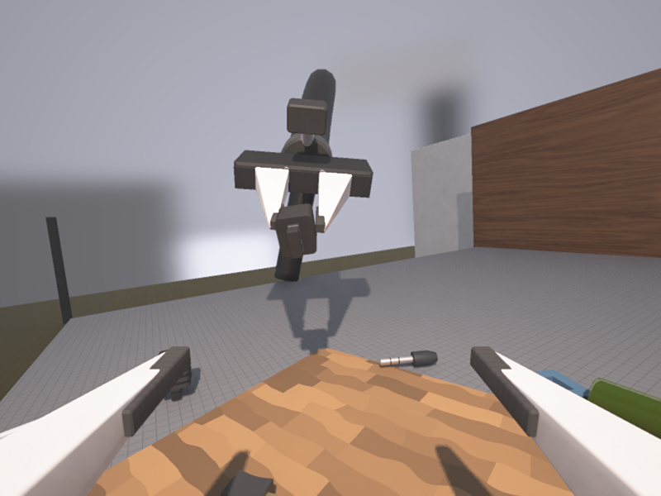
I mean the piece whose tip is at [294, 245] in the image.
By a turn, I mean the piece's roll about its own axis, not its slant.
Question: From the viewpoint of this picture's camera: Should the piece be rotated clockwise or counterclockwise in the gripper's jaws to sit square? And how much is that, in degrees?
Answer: Clockwise, 12.2°
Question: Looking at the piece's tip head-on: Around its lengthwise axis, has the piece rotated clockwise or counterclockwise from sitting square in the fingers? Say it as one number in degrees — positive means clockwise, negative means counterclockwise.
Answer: -12.2
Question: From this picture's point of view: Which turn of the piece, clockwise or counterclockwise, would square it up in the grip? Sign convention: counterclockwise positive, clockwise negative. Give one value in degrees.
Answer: -12.2
